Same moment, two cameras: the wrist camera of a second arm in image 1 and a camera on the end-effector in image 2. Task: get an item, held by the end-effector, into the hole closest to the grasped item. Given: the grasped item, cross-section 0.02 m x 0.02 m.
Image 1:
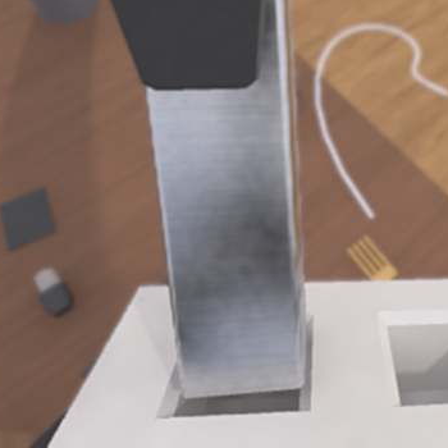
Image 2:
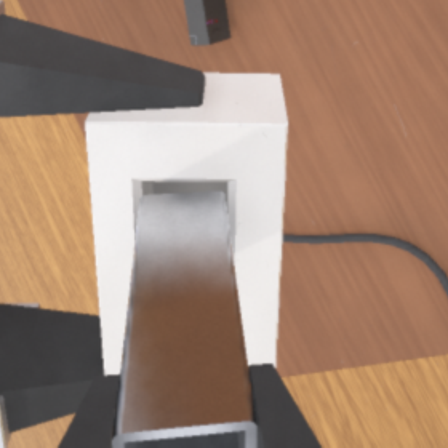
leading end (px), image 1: x=250, y=353
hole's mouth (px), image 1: x=245, y=358
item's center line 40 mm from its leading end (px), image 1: x=233, y=139
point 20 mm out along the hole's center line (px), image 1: x=239, y=264
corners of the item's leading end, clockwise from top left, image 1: x=205, y=324, x=306, y=317, x=304, y=387, x=179, y=398
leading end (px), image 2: x=183, y=229
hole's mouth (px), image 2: x=184, y=222
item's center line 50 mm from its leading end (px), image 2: x=186, y=405
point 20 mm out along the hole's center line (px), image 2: x=177, y=279
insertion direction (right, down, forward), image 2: [-0.03, -0.35, 0.93]
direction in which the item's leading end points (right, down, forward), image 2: [-0.12, -0.32, 0.94]
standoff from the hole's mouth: 1.4 mm
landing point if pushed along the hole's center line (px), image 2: x=184, y=226
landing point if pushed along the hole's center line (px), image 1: x=250, y=359
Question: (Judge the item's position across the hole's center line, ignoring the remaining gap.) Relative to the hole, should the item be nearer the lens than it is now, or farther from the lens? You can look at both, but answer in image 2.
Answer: Nearer
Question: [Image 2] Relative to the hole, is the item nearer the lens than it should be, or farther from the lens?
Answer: Farther
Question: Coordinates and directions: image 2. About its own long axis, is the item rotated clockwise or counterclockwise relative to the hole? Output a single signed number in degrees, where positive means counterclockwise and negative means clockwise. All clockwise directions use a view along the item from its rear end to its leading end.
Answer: 1
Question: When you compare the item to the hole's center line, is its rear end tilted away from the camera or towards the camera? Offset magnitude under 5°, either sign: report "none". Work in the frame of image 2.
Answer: none
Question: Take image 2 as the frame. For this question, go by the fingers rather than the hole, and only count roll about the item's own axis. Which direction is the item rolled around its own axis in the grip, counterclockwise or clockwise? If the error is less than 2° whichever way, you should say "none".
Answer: none
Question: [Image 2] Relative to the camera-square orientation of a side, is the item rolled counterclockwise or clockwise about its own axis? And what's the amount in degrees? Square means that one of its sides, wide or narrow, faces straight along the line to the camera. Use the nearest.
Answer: counterclockwise, 1°
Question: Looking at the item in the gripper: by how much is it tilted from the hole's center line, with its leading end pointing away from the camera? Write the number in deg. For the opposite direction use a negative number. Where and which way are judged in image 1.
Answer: -5
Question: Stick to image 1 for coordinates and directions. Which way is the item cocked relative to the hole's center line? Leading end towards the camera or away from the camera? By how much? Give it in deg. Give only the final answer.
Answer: towards, 5°
